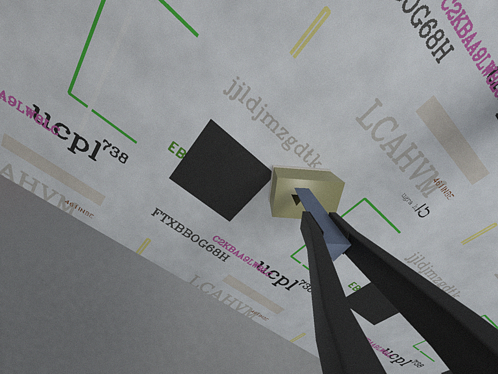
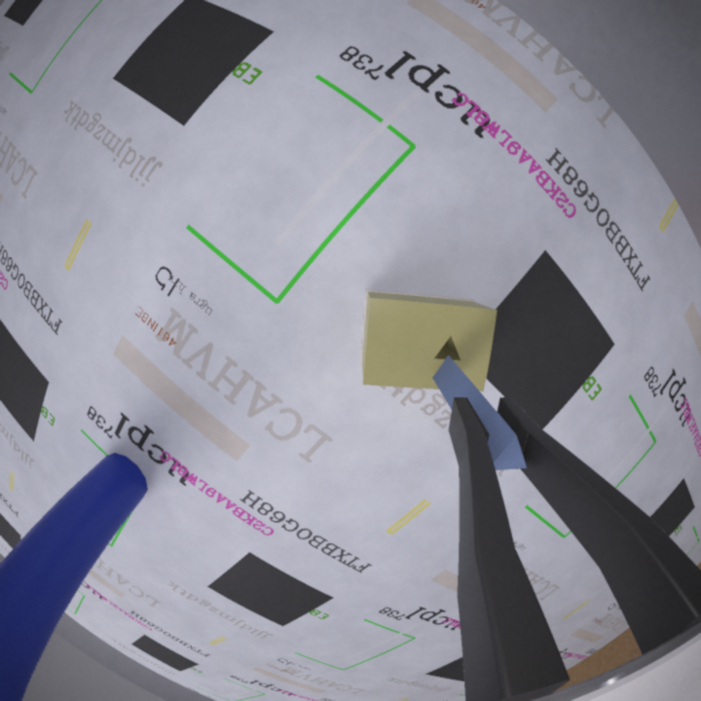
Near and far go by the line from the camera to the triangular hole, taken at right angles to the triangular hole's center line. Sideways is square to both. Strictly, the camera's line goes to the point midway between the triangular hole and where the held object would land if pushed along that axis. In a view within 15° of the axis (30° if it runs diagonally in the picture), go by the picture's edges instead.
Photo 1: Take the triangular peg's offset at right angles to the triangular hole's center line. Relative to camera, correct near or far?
Far
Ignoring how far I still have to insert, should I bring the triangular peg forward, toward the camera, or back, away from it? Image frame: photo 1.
I should bring it back.
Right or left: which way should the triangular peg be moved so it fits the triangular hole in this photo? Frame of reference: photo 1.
left
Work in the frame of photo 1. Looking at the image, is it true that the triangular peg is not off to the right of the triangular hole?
No
